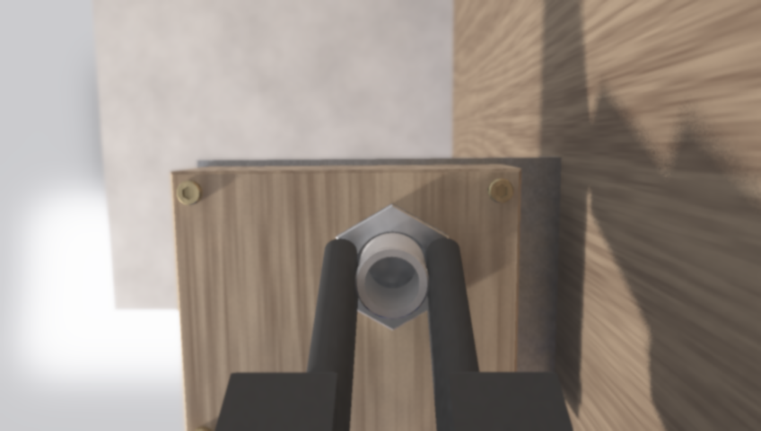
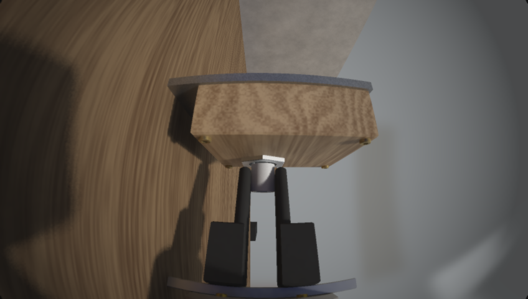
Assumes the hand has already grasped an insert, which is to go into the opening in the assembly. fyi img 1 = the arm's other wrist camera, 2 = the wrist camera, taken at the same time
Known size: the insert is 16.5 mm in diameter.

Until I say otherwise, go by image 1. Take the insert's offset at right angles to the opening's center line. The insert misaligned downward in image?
No
